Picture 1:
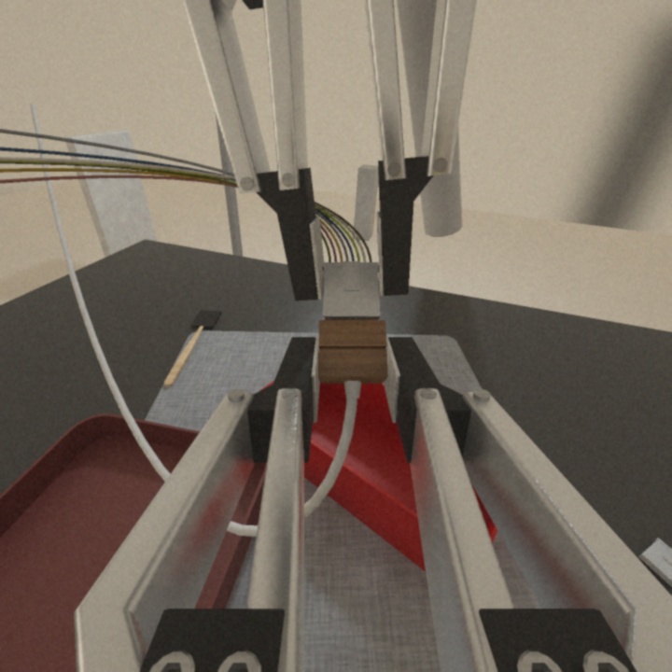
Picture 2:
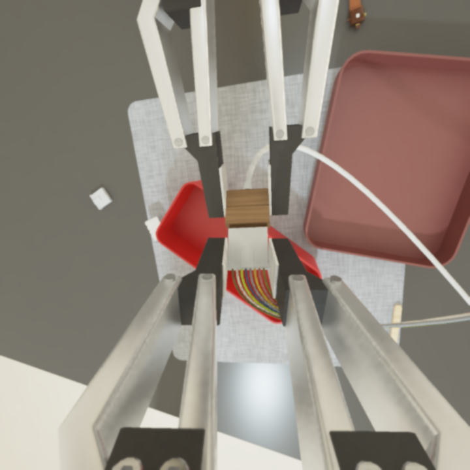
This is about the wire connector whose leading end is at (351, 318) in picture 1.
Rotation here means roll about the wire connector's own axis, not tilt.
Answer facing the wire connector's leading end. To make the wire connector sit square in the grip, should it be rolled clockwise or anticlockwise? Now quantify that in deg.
anticlockwise, 7°

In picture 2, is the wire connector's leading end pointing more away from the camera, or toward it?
away

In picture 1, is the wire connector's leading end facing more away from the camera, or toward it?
toward

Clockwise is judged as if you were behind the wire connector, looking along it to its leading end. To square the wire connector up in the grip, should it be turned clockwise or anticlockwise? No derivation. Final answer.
clockwise
